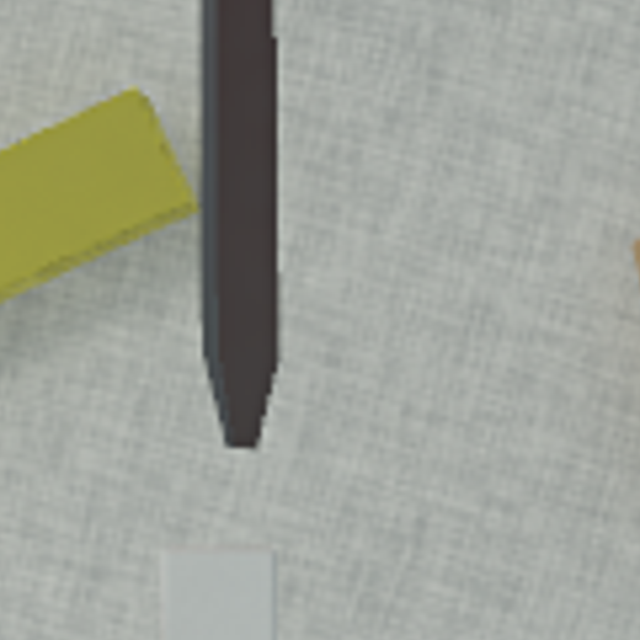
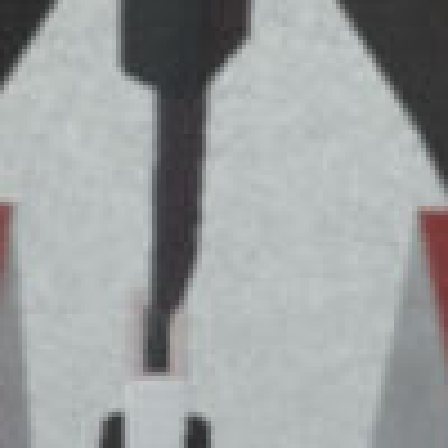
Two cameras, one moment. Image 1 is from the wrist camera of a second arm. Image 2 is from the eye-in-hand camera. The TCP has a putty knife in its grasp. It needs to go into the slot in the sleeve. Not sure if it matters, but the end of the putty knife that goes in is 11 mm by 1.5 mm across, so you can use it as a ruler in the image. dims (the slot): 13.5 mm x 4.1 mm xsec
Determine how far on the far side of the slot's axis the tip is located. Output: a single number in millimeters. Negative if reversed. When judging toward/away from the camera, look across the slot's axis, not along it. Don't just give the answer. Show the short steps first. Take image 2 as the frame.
Image 2: tip at (172,311), slot at (157,335)
Image 1: tip at (241,448), slot at (217,549)
Let g be the gap along the axis, d the offset away from image 2's camera, and s the offset to the right in image 2
s ≈ 2.1 mm
In image 2 it looks 3.6 mm out along the axis: 0.62 g + 0.79 d - 0.01 s = 3.6
In image 1 it looks 8.6 mm out along the axis: 1.0 g - 0.02 d = 8.6
Solving: g = 8.6 mm, d = -2.1 mm
Answer: -2.1
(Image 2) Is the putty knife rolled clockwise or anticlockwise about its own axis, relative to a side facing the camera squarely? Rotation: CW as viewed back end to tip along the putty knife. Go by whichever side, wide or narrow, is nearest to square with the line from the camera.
clockwise
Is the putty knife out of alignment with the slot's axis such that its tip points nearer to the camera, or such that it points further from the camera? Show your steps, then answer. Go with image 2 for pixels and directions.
Tip at (172,311)
50 mm back along its center line: (184,65)
If it were straight, that would be at (182,54)
The difference has a component of 10.1 px nearer to the camera
At about 5.18 px/mm, that's 10.1 / 5.18 = 1.9 mm
Its back end leans asin(1.9 / 50) = 2° that way, so its tip points further from the camera
Answer: further
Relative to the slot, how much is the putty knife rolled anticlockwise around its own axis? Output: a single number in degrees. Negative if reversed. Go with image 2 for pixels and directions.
-31
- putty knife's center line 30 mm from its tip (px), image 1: (239,106)
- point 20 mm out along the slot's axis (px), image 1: (215,320)
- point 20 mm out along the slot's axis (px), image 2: (160,250)
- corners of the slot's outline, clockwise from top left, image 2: (145,301), (171,302), (170,370), (143,369)
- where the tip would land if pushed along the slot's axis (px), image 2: (171,346)
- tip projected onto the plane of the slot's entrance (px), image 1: (242,549)
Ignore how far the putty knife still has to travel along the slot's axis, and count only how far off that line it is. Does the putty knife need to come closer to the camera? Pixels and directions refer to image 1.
No.
